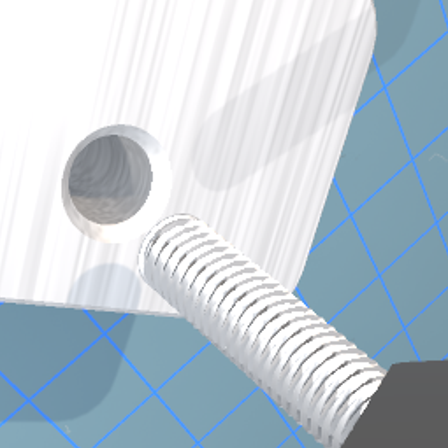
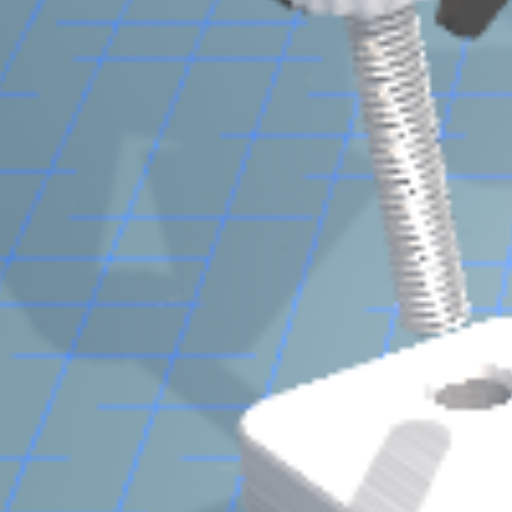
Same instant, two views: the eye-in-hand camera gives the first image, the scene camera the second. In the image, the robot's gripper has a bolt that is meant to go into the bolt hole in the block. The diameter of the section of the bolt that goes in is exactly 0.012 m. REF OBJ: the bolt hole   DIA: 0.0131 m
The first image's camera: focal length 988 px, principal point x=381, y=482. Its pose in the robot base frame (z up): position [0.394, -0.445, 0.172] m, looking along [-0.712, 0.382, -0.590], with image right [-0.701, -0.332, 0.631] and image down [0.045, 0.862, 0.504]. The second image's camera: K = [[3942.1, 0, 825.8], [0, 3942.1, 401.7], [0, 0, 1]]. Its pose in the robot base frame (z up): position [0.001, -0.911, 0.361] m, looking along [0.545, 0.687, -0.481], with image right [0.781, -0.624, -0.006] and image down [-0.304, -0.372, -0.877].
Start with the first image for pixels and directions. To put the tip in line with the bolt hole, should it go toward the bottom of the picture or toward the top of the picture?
Up
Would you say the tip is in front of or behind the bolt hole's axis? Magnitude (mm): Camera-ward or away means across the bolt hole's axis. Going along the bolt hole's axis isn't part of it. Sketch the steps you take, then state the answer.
The first image: tip at x=173, y=251, bolt hole at x=118, y=185
The second image: tip at x=435, y=320, bolt hole at x=472, y=386
Let g be the gap along the axis, d the offset away from the first image's camera, and s the offset downward in the first image
s ≈ 3.1 mm
In the first image it looks 10.6 mm out along the axis: 0.54 g + 0.84 d - 0.02 s = 10.6
In the second image it looks 11.5 mm out along the axis: 0.88 g - 0.08 d + 0.47 s = 11.5
Solving: g = 11.9 mm, d = 5.1 mm
Answer: 5.1 mm behind
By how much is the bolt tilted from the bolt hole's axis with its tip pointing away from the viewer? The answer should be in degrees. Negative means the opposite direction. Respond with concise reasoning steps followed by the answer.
If it were straight, the bolt would be seen about 37° from end-on
It's seen about 42° from end-on
Its tail end leans 42 - 37 = 5° away from the viewer, so its tip points toward the viewer
Answer: -5
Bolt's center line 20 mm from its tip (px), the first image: x=256, y=322
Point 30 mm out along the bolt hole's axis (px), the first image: x=232, y=264
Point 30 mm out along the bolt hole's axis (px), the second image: x=463, y=227
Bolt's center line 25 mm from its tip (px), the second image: x=411, y=184
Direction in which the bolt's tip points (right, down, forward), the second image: [0.12, 0.89, 0.44]
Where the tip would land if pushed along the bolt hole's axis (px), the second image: x=439, y=382
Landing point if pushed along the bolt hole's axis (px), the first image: x=132, y=221
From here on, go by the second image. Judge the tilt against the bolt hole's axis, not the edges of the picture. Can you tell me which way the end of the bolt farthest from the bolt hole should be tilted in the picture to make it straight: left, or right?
Right
